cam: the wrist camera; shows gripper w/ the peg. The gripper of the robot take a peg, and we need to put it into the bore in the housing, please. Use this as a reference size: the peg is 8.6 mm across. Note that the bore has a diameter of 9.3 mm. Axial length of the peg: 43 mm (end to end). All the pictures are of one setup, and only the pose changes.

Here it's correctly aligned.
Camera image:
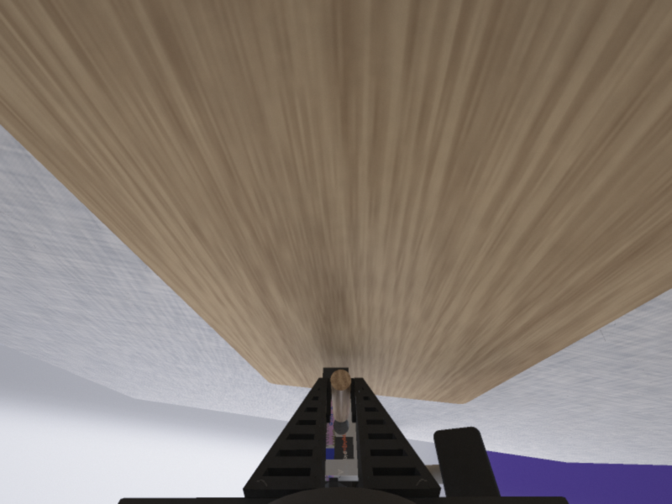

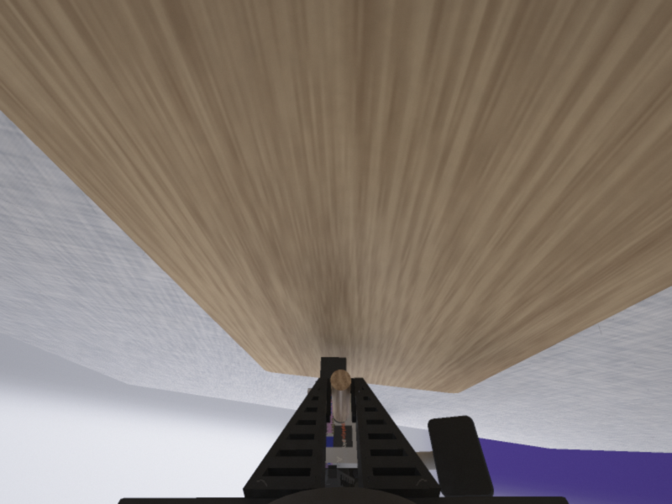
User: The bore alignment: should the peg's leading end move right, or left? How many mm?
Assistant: 0.0 mm

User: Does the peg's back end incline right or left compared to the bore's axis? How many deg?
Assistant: 2 degrees left

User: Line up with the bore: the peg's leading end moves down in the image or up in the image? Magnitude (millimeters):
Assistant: 4.2 mm up
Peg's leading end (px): (341,412)
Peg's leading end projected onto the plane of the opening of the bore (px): (340,422)
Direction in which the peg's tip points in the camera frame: [0.01, 0.73, 0.69]

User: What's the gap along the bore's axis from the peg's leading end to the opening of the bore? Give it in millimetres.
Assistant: Unclear from nearly end-on: probably 13 to 33 mm. A look from the side would help.

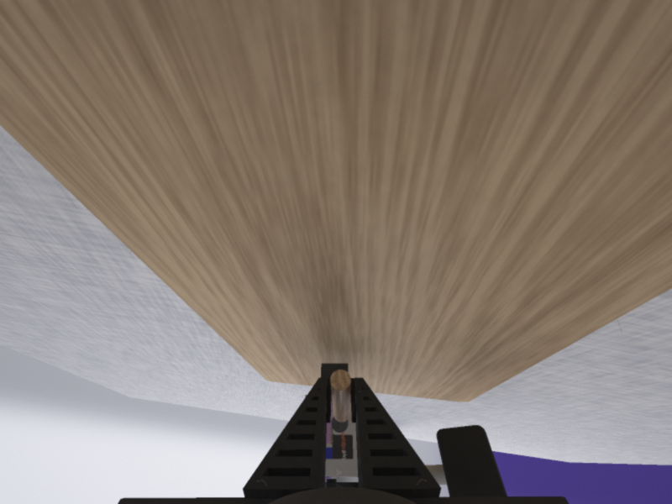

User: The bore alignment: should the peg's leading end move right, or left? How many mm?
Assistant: 1.0 mm left

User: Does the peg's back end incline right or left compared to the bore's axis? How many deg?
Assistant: 0 degrees

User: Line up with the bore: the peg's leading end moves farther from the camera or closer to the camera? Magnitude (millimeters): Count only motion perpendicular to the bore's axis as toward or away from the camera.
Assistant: 2.0 mm closer
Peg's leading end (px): (341,412)
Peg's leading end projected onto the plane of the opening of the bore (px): (341,418)
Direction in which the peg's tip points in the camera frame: [0.02, 0.73, 0.69]

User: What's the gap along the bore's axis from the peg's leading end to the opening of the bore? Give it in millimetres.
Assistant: Unclear from nearly end-on: probably 4 to 22 mm. A look from the side would help.

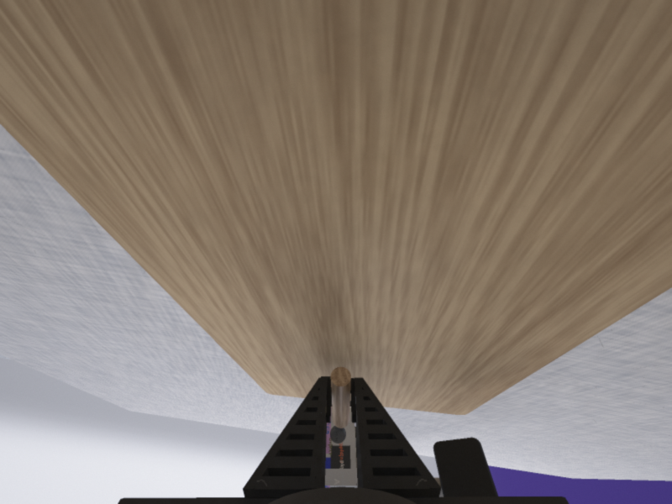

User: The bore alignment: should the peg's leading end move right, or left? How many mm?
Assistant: 1.8 mm left

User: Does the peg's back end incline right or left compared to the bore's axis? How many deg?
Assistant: 0 degrees

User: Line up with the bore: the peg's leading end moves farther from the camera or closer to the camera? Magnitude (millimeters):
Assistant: 0.1 mm closer
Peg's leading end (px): (341,418)
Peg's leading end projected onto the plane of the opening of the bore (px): (341,433)
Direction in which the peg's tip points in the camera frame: [0.01, 0.79, 0.61]
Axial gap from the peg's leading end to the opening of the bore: 23.8 mm

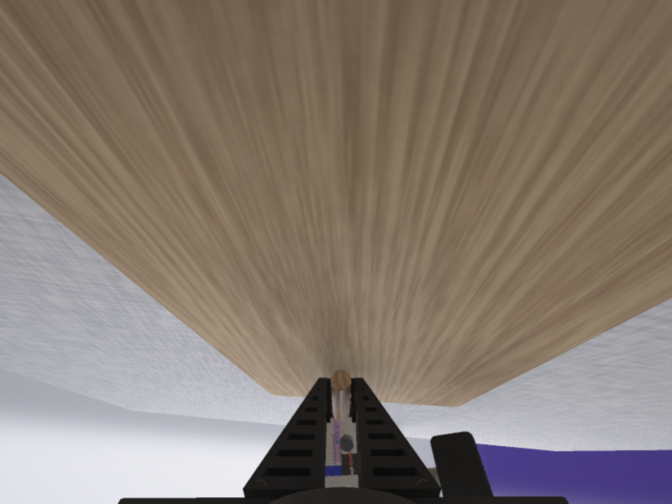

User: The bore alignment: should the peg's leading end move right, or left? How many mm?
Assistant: 3.5 mm right

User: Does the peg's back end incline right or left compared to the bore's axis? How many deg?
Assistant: 0 degrees

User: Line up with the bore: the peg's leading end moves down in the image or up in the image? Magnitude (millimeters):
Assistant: 4.3 mm down
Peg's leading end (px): (341,412)
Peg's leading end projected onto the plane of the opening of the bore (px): (341,435)
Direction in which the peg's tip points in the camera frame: [0.01, 0.72, 0.69]

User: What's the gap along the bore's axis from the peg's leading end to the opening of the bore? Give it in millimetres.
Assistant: Unclear from nearly end-on: probably 39 to 61 mm. A look from the side would help.
